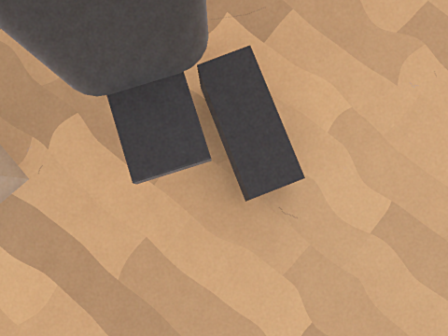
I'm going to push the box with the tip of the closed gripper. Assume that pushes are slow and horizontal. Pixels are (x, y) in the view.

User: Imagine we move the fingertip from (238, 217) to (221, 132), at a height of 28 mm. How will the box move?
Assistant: It slides along with almost no turn.
